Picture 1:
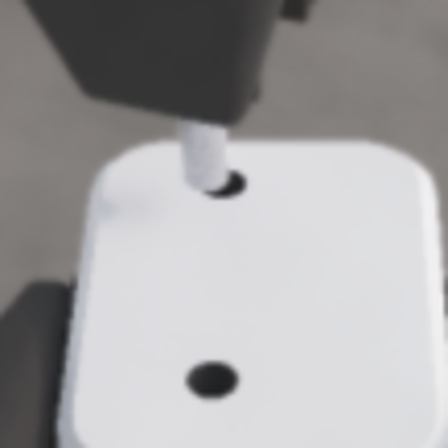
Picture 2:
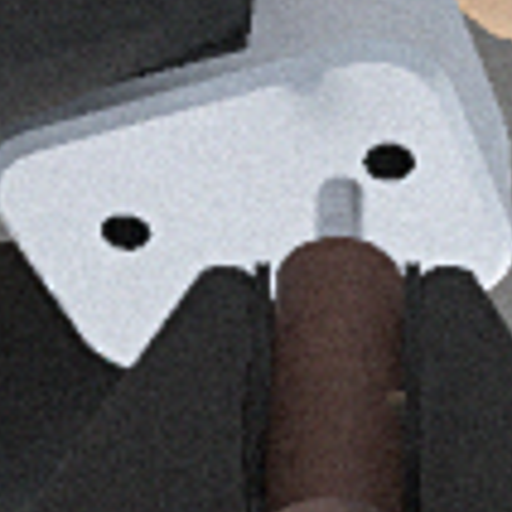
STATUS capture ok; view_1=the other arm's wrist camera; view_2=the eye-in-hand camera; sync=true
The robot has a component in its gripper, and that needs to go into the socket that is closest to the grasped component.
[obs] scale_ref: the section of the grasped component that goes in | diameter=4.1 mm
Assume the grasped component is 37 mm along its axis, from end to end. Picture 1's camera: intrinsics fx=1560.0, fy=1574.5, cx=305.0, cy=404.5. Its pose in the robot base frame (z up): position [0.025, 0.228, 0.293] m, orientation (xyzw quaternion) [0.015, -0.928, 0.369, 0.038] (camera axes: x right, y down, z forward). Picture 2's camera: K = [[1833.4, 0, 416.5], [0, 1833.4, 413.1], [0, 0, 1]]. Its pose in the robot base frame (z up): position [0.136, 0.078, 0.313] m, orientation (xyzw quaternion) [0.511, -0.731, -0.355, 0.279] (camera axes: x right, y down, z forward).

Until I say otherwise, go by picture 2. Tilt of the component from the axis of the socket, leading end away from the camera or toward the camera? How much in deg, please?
0°
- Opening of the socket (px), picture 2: (389, 162)
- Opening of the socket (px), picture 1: (223, 183)

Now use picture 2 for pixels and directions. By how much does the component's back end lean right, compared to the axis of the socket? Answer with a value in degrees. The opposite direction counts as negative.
0
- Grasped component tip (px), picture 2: (341, 193)
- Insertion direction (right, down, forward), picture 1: [0.00, 0.68, 0.73]
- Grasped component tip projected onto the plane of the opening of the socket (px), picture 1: (207, 211)
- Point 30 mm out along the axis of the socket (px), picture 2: (389, 424)

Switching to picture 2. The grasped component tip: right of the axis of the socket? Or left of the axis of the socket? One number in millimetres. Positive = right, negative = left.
-4.2
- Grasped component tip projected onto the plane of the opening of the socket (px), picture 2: (341, 162)
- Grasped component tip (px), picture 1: (205, 177)
